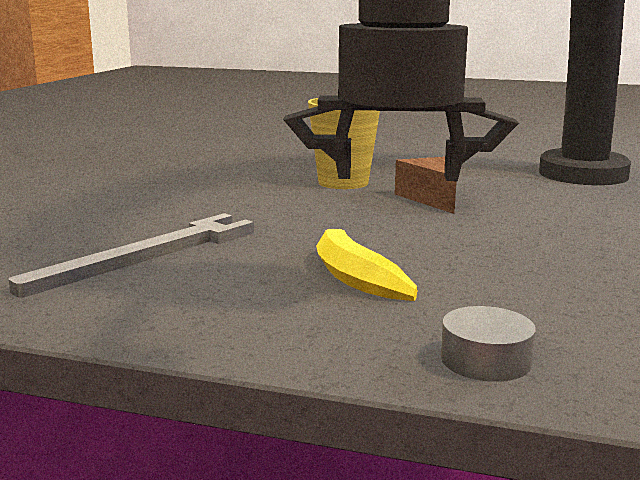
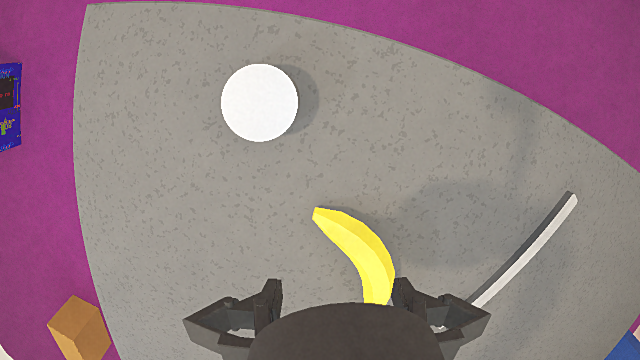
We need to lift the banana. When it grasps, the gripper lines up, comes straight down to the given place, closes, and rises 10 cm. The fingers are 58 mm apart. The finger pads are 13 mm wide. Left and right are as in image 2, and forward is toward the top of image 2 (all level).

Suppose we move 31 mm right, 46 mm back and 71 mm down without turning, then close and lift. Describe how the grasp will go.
It's held firmly, and lifts cleanly.

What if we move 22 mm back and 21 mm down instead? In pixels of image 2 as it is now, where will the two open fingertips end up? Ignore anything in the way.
(288, 292) and (380, 292)

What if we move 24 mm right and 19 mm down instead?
(327, 267) and (423, 264)

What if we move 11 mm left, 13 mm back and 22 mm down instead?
(269, 280) and (363, 281)

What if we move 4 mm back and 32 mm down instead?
(288, 259) and (380, 258)

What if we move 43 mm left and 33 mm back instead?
(218, 323) and (312, 329)

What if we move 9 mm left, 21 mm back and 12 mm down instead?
(271, 300) and (368, 301)
